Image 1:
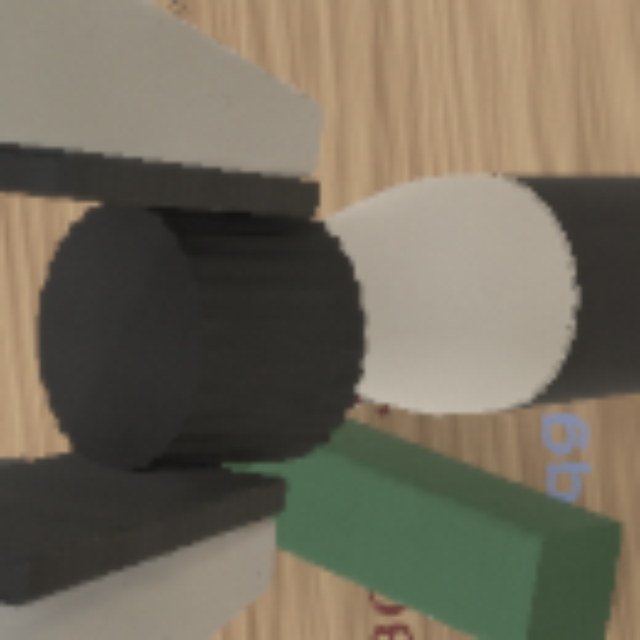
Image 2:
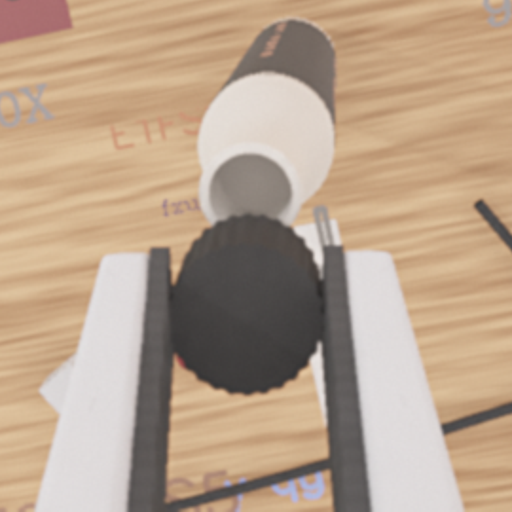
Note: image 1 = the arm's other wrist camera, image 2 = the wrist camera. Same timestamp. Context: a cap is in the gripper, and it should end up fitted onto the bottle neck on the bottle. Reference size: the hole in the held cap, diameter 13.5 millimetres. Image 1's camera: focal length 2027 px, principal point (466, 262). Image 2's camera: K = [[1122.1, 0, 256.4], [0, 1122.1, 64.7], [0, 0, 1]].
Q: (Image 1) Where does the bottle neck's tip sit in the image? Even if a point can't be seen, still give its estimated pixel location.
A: (181, 312)
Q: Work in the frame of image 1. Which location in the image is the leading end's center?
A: (279, 333)
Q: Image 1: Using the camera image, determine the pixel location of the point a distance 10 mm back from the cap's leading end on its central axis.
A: (160, 335)
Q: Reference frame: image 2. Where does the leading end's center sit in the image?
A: (250, 282)
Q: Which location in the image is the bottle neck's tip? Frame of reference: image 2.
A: (250, 194)
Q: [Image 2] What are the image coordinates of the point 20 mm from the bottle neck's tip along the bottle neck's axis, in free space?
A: (234, 243)
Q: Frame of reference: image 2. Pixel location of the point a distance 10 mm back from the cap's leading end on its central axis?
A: (246, 309)
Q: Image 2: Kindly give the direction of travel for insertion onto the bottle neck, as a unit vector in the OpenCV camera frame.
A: [0.07, -0.14, 0.99]
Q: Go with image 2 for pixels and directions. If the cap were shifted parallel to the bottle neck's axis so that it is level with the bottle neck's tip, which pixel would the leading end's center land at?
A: (250, 281)
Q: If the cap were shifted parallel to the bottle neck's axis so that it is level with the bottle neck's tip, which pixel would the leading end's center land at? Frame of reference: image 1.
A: (285, 332)
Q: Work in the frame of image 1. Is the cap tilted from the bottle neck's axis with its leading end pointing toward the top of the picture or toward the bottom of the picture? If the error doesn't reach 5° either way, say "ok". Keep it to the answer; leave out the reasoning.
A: ok
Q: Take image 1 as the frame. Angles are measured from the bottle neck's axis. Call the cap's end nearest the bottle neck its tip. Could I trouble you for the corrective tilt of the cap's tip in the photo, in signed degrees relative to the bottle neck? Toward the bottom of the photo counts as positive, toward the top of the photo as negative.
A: -3°
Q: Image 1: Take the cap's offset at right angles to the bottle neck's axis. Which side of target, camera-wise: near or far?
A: Near.
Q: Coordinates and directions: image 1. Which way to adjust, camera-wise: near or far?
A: Far.
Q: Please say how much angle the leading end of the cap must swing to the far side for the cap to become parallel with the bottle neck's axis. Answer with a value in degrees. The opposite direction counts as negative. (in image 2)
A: -2
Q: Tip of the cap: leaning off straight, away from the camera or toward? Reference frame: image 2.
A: Away
